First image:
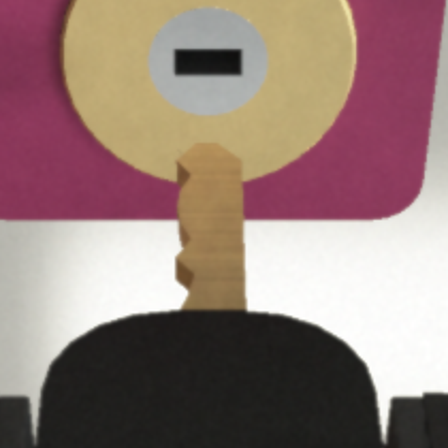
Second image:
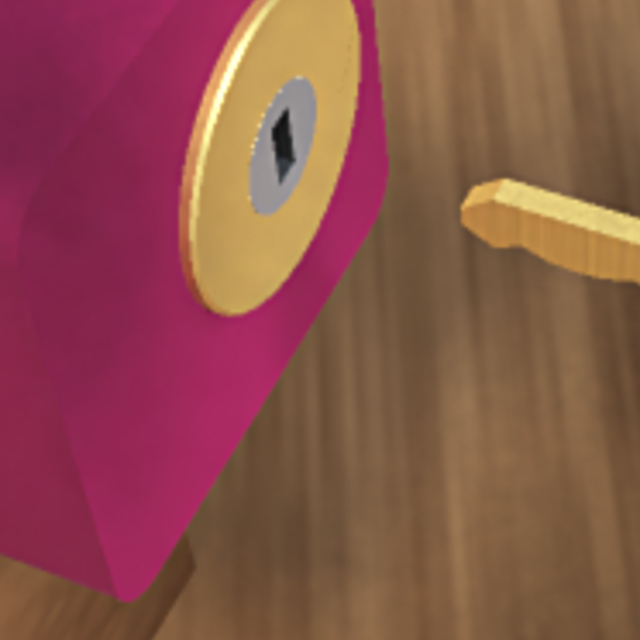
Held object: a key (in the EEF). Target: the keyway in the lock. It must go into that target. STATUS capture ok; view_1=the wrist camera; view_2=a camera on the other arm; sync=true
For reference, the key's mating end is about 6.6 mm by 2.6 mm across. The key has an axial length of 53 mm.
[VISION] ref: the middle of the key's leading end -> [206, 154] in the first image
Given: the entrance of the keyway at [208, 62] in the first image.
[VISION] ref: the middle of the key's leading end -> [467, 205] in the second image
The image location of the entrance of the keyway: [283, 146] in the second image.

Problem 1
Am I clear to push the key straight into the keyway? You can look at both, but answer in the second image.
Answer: Yes. It's lined up and straight, so guide it straight in.
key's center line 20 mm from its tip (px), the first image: [207, 280]
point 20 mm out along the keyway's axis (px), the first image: [209, 168]
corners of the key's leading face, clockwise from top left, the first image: [196, 142], [216, 142], [216, 165], [196, 165]
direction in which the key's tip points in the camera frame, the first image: [0.00, -0.69, 0.72]
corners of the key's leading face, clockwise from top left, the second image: [473, 187], [473, 202], [461, 223], [460, 208]
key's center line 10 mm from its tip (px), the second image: [576, 238]
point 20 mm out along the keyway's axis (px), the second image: [493, 210]
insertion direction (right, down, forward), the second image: [-0.92, -0.29, 0.27]
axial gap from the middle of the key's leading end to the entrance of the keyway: 17.6 mm
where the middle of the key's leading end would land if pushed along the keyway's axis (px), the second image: [283, 148]
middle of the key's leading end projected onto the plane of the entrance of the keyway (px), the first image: [205, 62]
